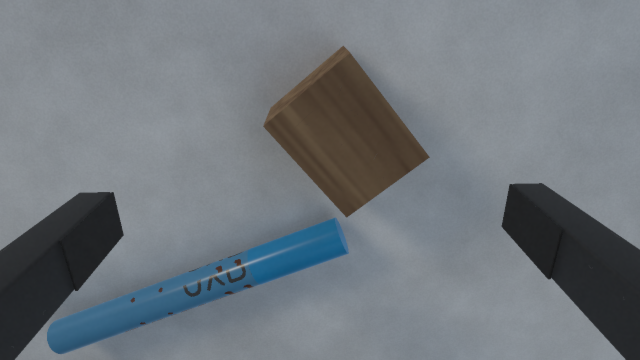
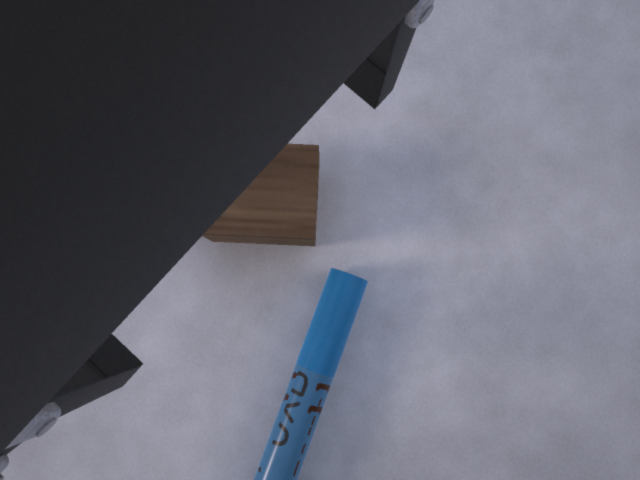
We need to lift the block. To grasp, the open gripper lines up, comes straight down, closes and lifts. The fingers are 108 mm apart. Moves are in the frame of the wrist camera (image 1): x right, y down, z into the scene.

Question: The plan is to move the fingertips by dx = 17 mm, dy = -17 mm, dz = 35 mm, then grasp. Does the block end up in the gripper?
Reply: Yes

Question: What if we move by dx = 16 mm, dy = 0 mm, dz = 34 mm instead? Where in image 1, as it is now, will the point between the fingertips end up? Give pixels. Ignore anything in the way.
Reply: (358, 202)

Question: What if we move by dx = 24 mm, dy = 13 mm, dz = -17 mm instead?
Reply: (412, 271)

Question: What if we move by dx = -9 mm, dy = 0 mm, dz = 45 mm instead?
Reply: (292, 201)

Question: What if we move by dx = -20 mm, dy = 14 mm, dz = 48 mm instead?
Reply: (266, 234)

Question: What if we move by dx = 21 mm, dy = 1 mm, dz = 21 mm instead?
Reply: (376, 206)

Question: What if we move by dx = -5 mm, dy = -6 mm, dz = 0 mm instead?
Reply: (297, 190)
